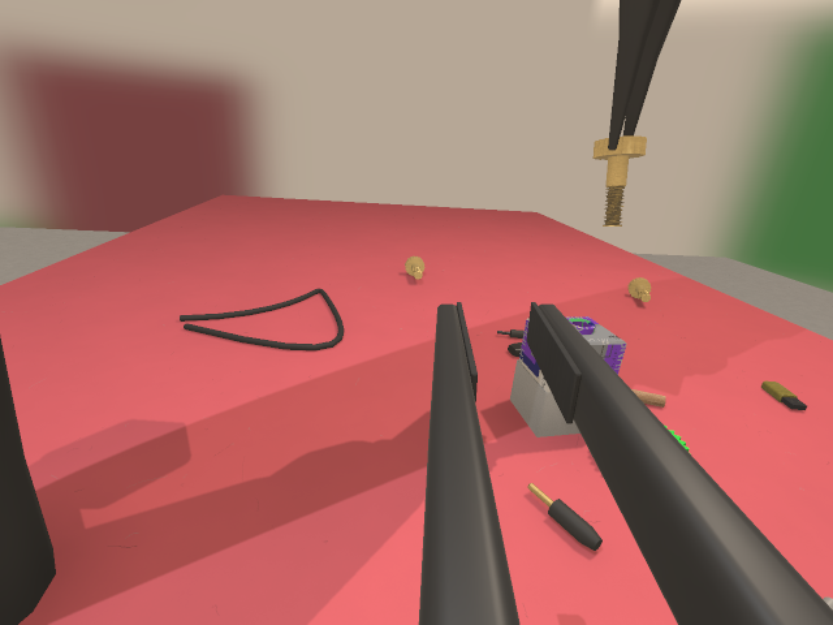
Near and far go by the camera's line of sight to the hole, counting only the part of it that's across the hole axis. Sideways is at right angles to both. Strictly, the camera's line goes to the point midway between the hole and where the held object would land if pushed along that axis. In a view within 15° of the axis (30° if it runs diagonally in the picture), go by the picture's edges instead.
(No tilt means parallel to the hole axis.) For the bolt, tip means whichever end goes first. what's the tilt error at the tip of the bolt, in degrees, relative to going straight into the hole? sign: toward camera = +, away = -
+6°

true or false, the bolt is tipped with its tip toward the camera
true

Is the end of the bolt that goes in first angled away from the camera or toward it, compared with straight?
toward

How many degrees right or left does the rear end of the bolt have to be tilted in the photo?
8° right.

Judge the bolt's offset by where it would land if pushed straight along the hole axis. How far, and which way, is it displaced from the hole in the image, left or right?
4 mm right

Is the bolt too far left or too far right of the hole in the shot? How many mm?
Right, 4 mm

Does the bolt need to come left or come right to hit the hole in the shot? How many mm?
Left, 4 mm
